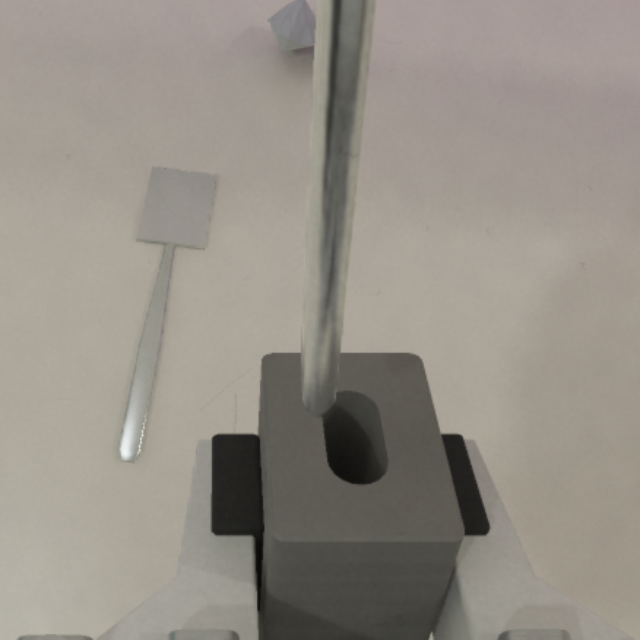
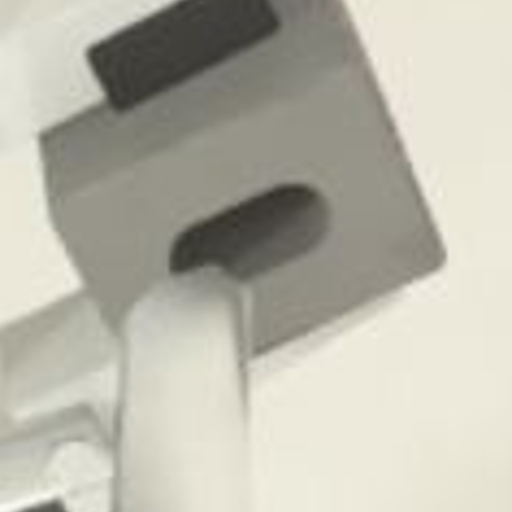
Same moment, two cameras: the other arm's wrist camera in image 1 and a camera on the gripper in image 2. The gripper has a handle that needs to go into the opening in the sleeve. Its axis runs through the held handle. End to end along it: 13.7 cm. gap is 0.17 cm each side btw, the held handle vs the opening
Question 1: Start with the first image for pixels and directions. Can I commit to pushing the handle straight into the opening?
Not yet. Swing the handle's back end 7° away from the camera, pivoting on its leading end. Roll it 3° counterclockwise, as seen from its back end. Move the handle 4.3 mm right and 5.3 mm away from the camera. Then guide it straight in.
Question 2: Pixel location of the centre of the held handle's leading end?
(315, 393)
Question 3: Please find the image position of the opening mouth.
(353, 435)
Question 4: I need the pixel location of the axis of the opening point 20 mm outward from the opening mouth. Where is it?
(376, 298)
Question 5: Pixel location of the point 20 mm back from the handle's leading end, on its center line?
(326, 244)
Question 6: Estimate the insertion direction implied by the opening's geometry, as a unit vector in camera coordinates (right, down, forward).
[0.00, 0.76, 0.65]
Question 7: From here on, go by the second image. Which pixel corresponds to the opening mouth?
(249, 239)
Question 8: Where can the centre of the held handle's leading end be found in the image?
(185, 284)
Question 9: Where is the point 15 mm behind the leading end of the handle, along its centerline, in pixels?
(182, 398)
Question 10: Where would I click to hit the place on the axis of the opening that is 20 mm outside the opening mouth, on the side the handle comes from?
(286, 378)
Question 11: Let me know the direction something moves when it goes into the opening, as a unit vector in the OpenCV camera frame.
[0.01, -0.57, 0.82]
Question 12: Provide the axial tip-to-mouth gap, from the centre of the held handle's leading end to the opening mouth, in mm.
11.7
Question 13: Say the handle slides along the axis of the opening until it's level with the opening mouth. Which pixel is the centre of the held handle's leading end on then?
(168, 207)
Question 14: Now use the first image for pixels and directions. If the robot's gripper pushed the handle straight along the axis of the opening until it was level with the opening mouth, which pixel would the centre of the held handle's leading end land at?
(307, 467)
